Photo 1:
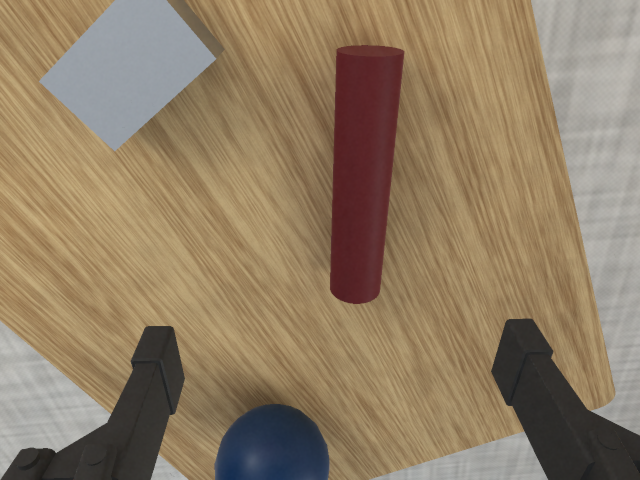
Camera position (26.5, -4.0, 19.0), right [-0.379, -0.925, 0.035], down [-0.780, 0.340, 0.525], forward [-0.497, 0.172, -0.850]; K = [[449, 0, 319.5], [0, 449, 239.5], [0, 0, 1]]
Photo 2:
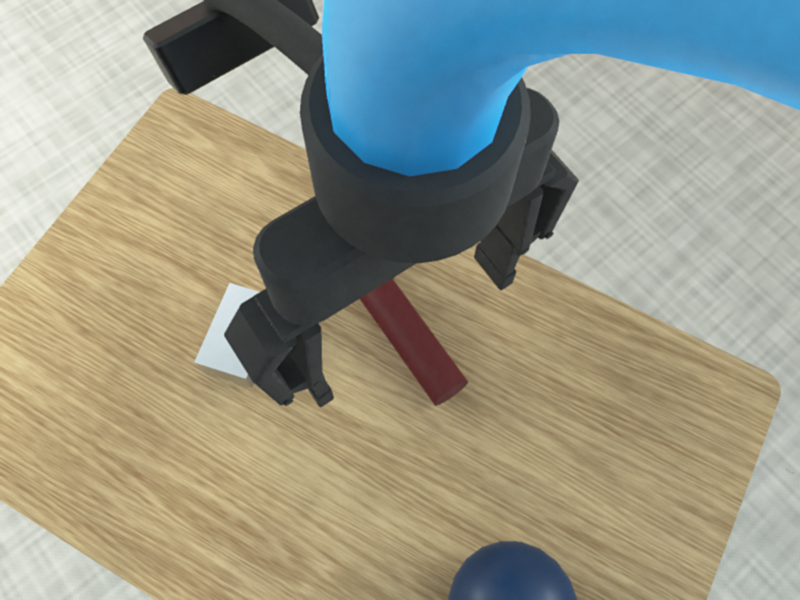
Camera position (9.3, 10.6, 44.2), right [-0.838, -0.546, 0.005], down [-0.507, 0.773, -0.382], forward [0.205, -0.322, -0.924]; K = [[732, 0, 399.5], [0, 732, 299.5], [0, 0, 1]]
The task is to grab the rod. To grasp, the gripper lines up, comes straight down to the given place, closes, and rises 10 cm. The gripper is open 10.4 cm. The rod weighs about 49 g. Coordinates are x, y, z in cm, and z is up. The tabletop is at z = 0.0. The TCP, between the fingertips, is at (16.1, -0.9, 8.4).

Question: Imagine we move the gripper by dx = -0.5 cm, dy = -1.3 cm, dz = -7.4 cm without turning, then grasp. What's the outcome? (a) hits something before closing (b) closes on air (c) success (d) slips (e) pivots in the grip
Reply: c
